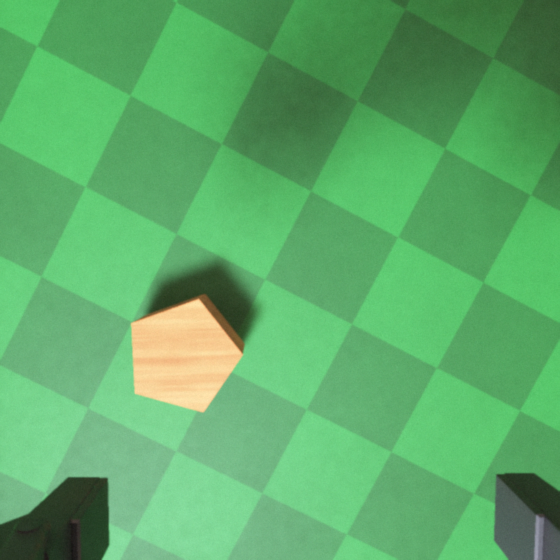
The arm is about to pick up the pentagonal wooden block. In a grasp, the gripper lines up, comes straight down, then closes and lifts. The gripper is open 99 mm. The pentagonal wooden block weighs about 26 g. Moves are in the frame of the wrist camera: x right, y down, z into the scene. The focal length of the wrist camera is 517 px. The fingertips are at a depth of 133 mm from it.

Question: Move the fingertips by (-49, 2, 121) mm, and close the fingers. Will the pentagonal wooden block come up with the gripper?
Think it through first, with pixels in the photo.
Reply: Open fingertips: (91, 405) and (293, 404)
Their height above the table: 7 mm
Way in: clear.
The fingers overlap it by 18 mm from their tips.
They only catch its edge, so the first finger pushes it aside.
Answer: No
